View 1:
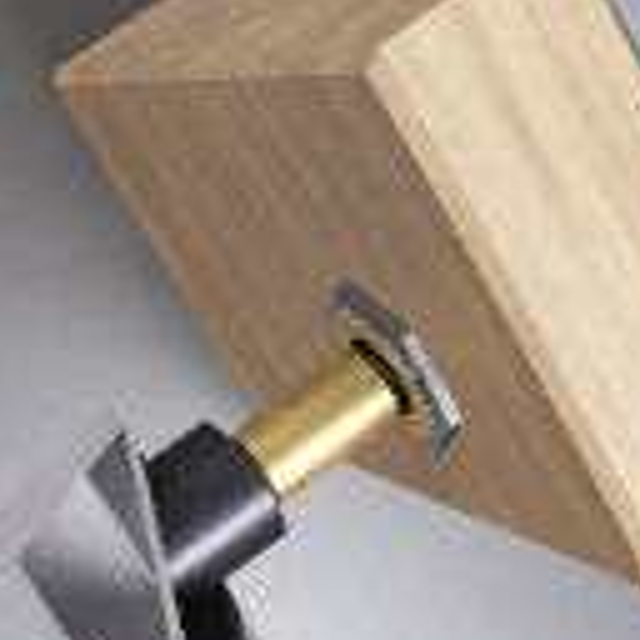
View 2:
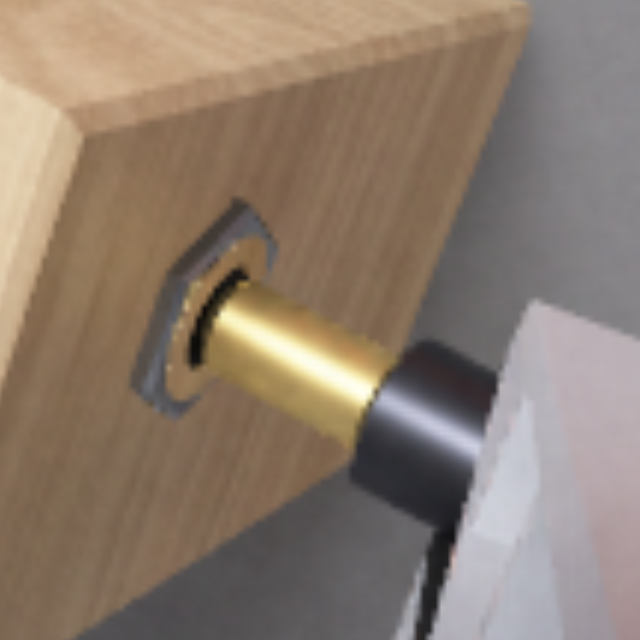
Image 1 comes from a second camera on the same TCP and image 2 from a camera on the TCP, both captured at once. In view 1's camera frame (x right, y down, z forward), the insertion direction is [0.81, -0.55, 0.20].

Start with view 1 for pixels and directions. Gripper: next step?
It's lined up and straight, so slide it straight in.
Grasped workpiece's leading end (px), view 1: (380,377)
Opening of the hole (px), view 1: (382,375)
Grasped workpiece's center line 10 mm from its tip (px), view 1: (256,469)
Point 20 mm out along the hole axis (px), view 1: (128,560)
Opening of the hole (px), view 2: (217,318)
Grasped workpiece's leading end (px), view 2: (220,318)
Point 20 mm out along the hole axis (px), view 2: (540,490)
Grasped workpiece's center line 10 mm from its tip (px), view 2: (377,403)
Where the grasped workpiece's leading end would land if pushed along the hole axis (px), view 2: (217,317)
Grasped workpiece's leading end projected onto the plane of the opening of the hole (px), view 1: (382,376)
